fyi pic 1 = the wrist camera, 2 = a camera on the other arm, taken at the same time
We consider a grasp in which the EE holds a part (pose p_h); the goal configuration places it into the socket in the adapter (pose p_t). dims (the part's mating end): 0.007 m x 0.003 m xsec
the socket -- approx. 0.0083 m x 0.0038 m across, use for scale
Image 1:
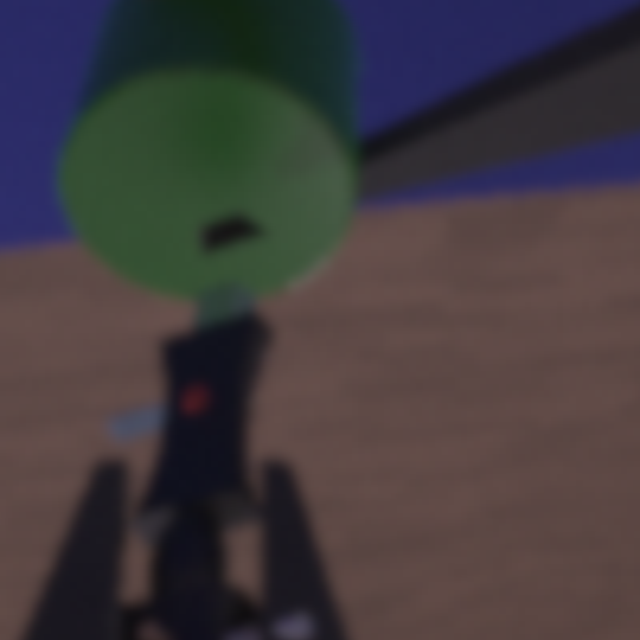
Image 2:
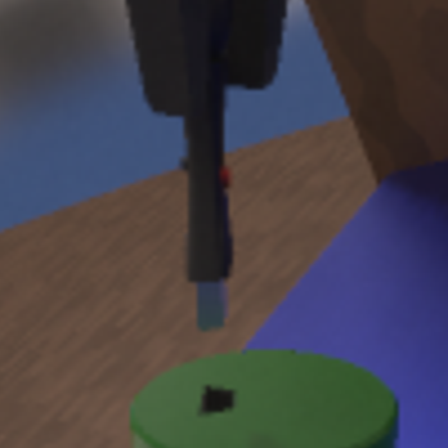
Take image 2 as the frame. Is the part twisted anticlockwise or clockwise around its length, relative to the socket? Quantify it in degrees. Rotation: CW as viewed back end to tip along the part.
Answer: 0°
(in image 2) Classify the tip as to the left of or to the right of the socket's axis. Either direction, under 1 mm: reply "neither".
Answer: neither
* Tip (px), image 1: x=221, y=294
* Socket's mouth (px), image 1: x=227, y=232
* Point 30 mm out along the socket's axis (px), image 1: x=203, y=419
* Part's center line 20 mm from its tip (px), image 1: x=205, y=425
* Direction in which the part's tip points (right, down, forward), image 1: [0.04, -0.74, 0.67]
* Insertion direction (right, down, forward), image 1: [0.04, -0.74, 0.67]
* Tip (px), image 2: x=213, y=321
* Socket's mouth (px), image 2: x=218, y=399
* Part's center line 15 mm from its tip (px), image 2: x=207, y=203
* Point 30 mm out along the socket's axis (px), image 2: x=208, y=169
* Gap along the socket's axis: 0.0109 m
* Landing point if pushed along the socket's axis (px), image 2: x=216, y=400
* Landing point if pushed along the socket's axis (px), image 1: x=229, y=232
